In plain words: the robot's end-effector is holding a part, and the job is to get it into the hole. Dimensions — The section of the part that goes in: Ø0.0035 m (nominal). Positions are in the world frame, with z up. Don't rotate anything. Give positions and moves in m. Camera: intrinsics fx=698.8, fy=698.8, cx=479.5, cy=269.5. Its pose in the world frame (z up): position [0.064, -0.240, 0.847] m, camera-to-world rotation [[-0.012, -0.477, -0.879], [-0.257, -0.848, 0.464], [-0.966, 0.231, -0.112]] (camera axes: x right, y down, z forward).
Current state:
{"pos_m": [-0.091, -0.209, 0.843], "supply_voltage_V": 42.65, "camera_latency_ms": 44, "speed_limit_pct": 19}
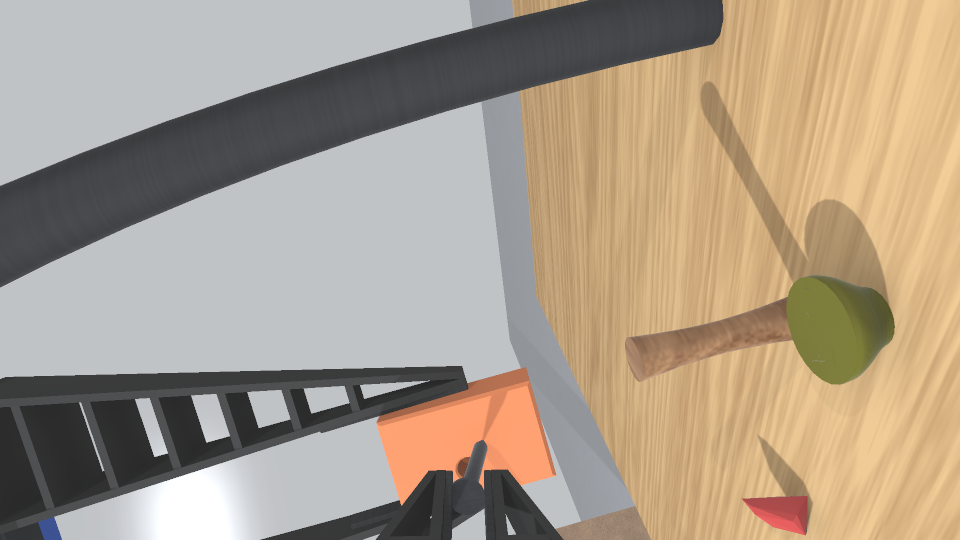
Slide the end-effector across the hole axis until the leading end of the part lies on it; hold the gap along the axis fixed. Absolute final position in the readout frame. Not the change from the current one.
[-0.095, -0.214, 0.848]
